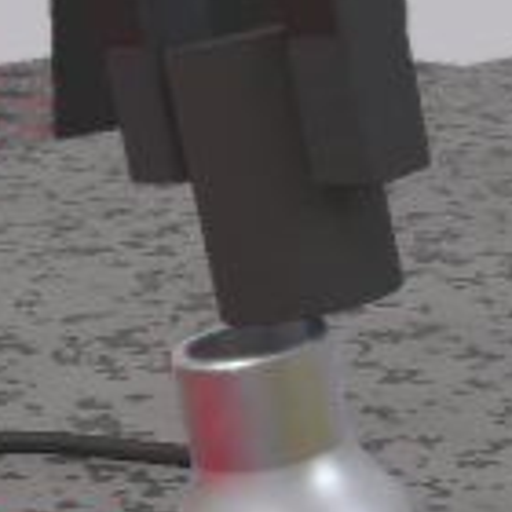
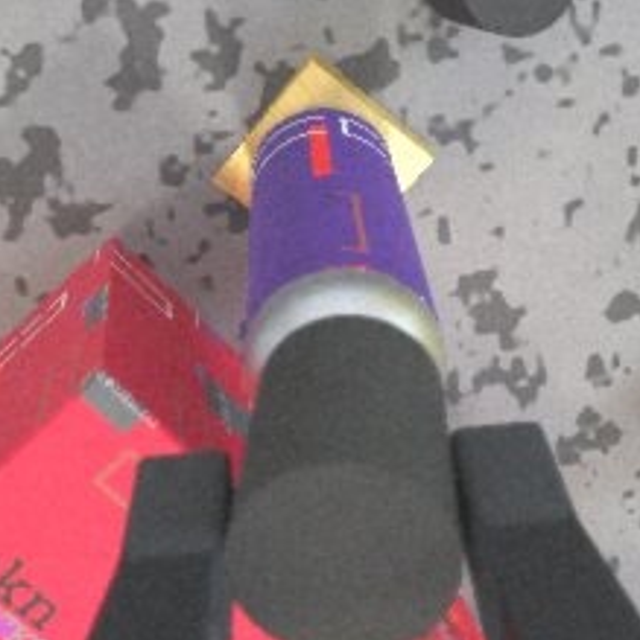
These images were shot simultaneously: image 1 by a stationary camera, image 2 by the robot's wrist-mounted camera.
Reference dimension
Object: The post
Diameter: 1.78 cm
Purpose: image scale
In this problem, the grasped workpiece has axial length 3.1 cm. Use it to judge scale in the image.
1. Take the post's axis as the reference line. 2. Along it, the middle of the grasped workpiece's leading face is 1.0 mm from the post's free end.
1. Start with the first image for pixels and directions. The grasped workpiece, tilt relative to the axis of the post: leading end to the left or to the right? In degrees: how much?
0.8° right
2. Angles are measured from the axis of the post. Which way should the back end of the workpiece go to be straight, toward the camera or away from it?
Toward the camera, by 5.0°.
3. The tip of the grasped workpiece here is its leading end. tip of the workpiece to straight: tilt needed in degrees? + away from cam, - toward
+5.0°
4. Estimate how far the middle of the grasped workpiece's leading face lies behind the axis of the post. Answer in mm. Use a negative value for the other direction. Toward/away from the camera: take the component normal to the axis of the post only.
6.4
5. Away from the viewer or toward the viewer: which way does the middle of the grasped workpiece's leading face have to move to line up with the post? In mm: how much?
6.4 mm toward
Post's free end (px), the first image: [249, 339]
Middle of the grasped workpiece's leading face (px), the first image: [312, 302]
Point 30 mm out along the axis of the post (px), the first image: [195, 70]
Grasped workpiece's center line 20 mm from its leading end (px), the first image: [275, 127]
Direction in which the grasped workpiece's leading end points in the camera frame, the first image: [0.21, 0.97, 0.08]
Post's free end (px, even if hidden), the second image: [355, 465]
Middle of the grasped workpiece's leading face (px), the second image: [350, 397]
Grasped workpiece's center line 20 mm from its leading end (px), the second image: [345, 497]
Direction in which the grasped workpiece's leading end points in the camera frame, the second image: [0.05, -0.38, 0.92]
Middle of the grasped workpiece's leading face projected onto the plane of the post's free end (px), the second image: [349, 392]
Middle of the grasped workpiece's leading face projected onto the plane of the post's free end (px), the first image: [314, 311]
